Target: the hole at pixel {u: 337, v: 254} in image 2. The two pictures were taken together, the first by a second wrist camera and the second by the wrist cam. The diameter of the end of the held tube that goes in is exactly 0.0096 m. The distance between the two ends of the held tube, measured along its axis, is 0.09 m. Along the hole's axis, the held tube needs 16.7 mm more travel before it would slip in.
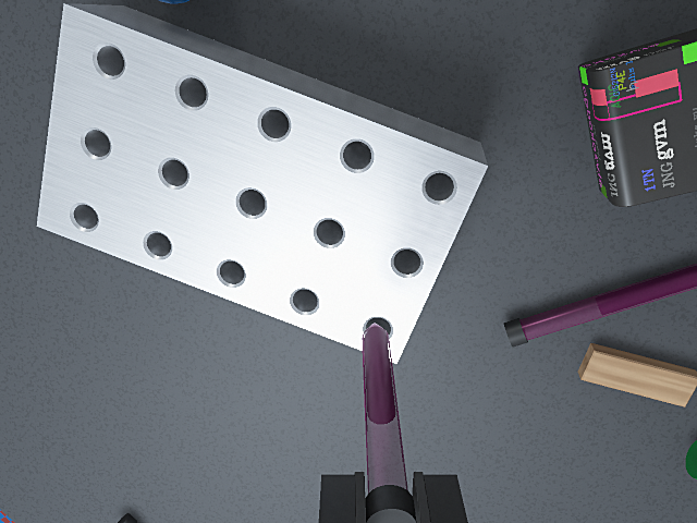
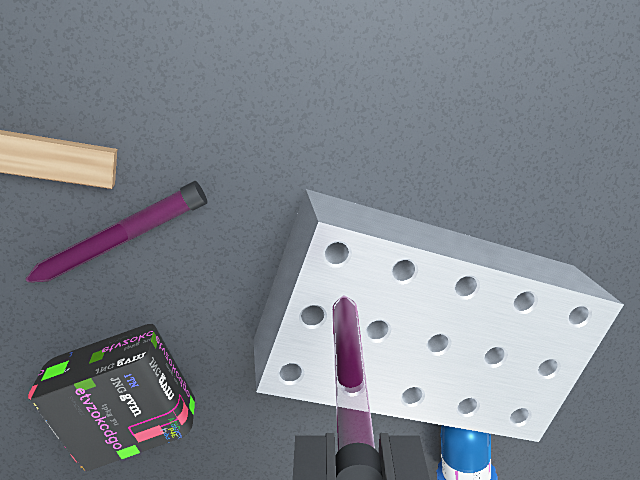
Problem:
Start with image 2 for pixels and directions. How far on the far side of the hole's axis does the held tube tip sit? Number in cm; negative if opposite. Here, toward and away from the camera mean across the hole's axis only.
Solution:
1.03
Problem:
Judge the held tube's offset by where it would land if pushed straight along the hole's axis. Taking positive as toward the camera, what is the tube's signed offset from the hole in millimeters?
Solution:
-10.3 mm
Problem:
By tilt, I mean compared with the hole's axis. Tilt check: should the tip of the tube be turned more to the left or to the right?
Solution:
left
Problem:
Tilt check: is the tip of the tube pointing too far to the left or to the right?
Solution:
right
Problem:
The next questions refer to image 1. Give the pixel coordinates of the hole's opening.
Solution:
(378,330)
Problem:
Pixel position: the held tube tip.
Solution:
(374,326)
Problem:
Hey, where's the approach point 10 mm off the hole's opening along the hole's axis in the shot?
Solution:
(375,342)
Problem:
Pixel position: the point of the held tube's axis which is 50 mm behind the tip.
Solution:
(381,413)
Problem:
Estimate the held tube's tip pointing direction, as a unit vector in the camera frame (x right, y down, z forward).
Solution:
[0.00, -0.40, 0.92]
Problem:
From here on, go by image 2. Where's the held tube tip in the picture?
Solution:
(343,297)
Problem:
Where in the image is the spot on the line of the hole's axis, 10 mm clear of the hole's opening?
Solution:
(341,265)
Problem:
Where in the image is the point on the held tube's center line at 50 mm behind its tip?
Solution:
(350,377)
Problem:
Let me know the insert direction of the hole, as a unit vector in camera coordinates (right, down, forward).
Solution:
[-0.15, -0.40, 0.90]
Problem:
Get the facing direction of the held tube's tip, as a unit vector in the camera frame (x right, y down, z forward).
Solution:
[0.00, -0.40, 0.92]
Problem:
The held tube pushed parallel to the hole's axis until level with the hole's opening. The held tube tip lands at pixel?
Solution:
(336,277)
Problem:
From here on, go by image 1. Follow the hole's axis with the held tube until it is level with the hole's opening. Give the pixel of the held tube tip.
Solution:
(379,305)
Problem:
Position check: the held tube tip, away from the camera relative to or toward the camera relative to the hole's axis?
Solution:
toward
